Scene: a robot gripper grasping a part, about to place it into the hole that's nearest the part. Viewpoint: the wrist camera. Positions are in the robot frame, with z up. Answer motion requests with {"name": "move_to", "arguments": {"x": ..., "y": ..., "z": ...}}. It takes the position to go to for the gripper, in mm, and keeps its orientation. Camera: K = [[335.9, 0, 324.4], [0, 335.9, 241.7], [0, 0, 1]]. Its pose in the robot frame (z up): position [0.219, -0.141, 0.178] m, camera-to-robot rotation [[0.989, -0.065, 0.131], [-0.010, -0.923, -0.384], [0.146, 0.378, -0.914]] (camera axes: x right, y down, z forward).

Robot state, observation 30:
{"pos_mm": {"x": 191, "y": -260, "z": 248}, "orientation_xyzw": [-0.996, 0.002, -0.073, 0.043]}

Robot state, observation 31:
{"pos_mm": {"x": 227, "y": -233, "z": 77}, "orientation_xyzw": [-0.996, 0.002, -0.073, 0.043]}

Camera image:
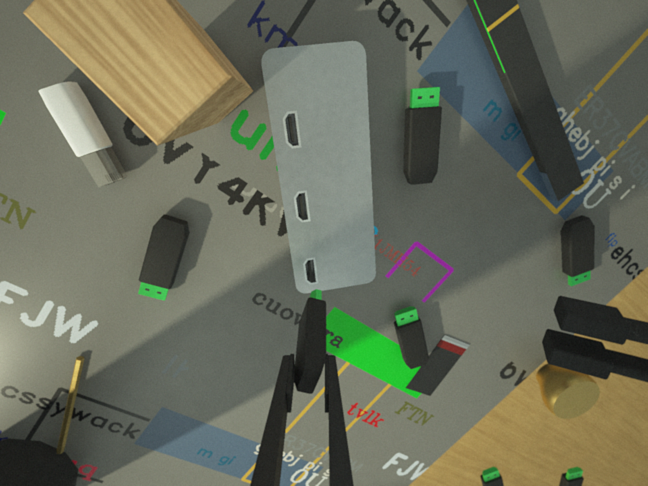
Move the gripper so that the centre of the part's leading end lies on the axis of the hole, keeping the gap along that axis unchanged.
{"name": "move_to", "arguments": {"x": 229, "y": -231, "z": 77}}
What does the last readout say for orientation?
[-0.996, 0.002, -0.073, 0.043]
